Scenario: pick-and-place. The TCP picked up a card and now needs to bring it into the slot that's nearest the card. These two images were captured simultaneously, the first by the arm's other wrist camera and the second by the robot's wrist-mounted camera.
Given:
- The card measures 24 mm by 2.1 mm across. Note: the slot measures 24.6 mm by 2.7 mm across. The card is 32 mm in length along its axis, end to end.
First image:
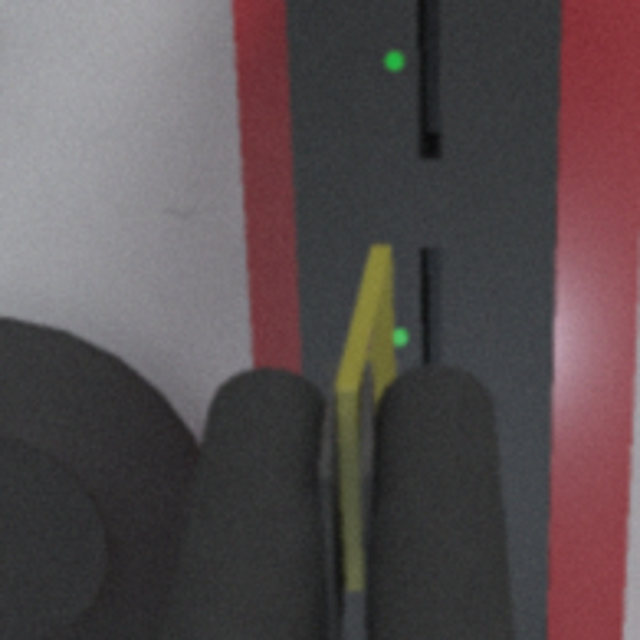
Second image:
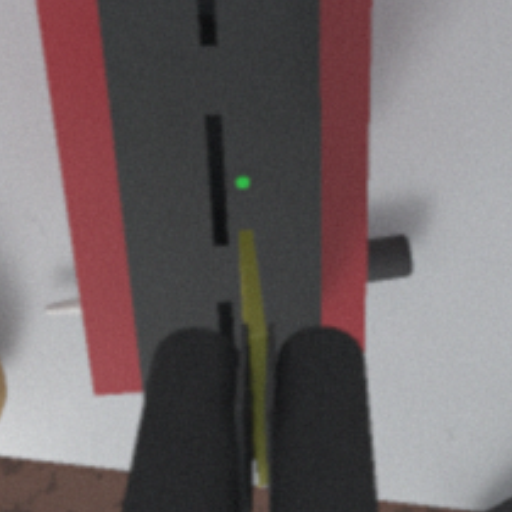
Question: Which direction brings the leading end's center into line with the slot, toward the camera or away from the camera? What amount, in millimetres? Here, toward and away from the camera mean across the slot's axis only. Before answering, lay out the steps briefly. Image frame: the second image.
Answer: The second image: leading end at (249, 299), slot at (217, 182)
The first image: leading end at (385, 339), slot at (431, 337)
Let g be the gap along the axis, d the offset away from the second image's camera, and s the offset to the right in the second image
s ≈ 3.2 mm
In the second image it looks 18.2 mm out along the axis: 0.48 g + 0.87 d - 0.01 s = 18.2
In the first image it looks 1.3 mm out along the axis: 0.39 g - 0.89 d + 0.22 s = 1.3
Solving: g = 21.8 mm, d = 8.9 mm
So: 8.9 mm toward

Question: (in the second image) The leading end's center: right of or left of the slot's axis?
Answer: Right
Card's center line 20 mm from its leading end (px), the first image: (365, 430)
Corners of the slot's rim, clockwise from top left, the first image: (420, 247), (441, 247), (442, 423), (422, 423)
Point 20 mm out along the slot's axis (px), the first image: (417, 401)
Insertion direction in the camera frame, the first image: [0.01, -0.41, 0.91]
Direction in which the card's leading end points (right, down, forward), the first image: [0.01, -0.50, 0.87]
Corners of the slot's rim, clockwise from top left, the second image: (204, 114), (221, 114), (229, 246), (213, 246)
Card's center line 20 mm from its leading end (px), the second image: (256, 366)
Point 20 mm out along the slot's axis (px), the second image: (222, 247)
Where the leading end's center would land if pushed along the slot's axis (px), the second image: (241, 227)
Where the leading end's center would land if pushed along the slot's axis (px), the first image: (403, 273)

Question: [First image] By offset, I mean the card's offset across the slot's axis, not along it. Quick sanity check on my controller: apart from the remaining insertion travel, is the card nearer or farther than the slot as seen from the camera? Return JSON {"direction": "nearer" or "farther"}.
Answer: {"direction": "nearer"}

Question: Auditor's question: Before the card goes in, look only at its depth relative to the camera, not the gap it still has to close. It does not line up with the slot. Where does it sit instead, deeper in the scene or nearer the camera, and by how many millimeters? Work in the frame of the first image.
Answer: Nearer the camera, 7.6 mm
